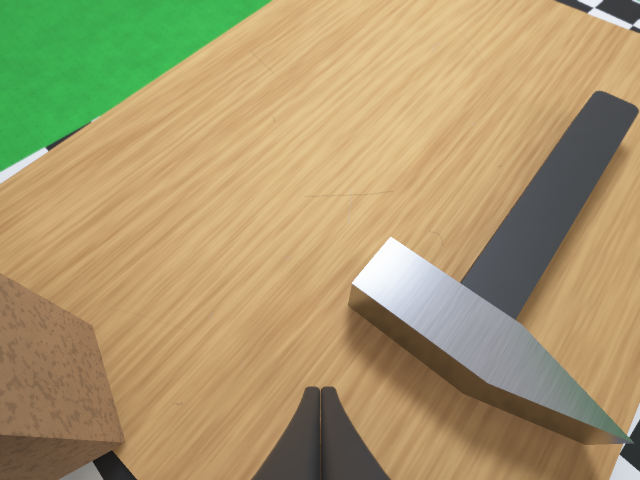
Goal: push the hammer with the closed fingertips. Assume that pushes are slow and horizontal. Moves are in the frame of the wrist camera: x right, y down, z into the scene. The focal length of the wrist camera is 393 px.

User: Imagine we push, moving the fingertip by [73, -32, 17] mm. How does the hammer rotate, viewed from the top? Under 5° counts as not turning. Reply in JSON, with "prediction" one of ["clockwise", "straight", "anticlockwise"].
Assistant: {"prediction": "straight"}

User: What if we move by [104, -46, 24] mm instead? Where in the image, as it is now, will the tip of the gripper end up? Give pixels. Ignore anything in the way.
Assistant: [563, 270]
